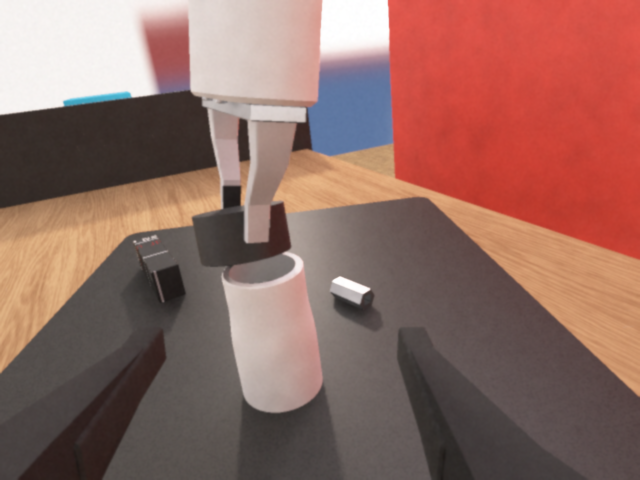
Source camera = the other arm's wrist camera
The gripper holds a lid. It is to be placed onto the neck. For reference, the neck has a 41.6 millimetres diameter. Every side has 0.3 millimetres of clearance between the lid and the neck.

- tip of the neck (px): (262, 267)
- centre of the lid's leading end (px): (247, 254)
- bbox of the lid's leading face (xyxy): [201, 244, 291, 266]
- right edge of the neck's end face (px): (300, 260)
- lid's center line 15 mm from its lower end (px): (241, 226)
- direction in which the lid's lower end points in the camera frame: [0.16, 0.97, 0.16]
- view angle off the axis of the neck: 65°
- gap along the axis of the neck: 5.8 mm
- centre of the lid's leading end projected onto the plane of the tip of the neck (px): (248, 264)
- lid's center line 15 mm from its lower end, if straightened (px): (241, 227)

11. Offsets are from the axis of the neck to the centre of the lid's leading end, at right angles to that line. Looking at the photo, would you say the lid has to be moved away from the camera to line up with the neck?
No

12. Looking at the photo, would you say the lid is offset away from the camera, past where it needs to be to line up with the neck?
Yes

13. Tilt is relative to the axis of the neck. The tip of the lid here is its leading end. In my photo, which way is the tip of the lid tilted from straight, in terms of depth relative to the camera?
Toward the camera

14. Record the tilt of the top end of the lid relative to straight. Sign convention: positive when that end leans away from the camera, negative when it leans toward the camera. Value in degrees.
13°

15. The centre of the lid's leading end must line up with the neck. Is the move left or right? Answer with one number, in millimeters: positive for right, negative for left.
6.5
